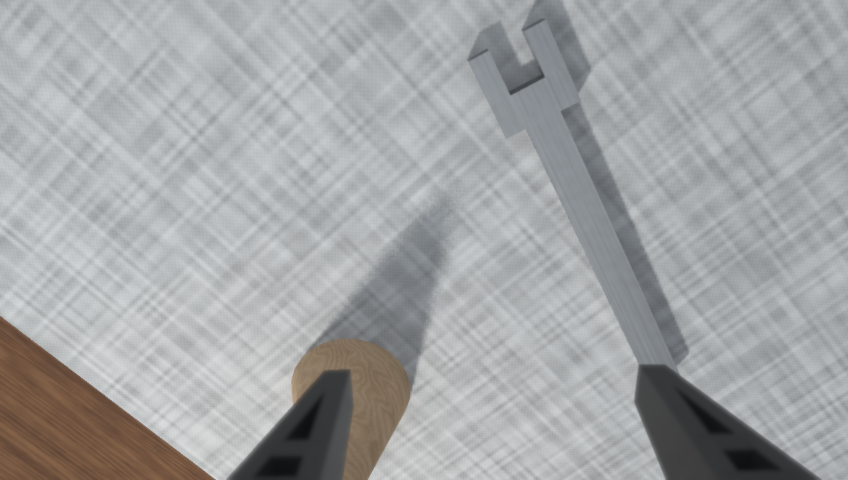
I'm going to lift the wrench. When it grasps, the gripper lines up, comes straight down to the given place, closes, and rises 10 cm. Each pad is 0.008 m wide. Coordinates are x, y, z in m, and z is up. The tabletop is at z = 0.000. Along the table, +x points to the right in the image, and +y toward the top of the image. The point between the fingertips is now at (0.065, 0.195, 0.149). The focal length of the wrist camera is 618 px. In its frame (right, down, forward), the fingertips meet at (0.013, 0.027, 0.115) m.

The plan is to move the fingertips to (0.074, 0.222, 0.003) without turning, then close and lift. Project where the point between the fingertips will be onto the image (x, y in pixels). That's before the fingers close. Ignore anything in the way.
(485, 104)

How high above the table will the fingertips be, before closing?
0.003 m

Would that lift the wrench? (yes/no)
no

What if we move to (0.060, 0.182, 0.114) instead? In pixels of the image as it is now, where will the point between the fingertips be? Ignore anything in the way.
(457, 347)

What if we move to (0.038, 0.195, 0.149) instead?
(346, 384)

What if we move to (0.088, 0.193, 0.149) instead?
(615, 395)

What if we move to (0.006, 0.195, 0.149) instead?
(177, 383)

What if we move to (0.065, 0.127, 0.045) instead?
(460, 372)

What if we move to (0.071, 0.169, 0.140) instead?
(512, 461)

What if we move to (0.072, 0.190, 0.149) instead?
(527, 408)
